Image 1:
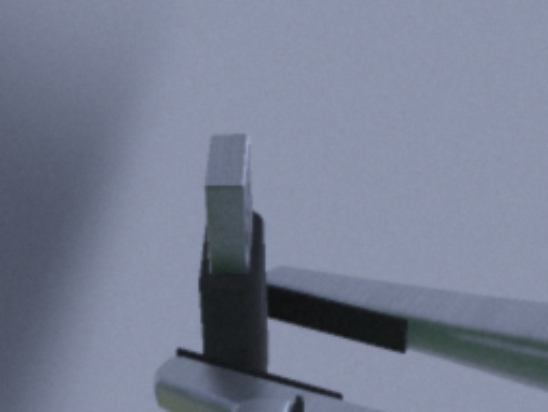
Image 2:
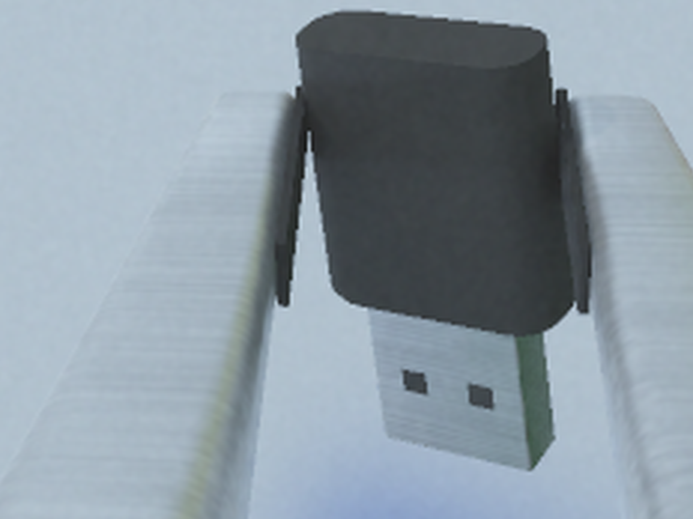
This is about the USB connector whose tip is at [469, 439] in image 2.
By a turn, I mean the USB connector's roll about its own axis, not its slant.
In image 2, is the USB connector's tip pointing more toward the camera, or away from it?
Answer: Away
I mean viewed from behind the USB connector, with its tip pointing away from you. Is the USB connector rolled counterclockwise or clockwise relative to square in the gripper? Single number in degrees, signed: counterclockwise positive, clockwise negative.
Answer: -26
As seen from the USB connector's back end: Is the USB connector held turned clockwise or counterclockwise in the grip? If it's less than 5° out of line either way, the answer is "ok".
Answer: Clockwise
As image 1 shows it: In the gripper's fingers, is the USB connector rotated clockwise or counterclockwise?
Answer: Counterclockwise
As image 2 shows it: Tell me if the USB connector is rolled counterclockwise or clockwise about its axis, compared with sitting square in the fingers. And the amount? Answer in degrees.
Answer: Clockwise, 26°
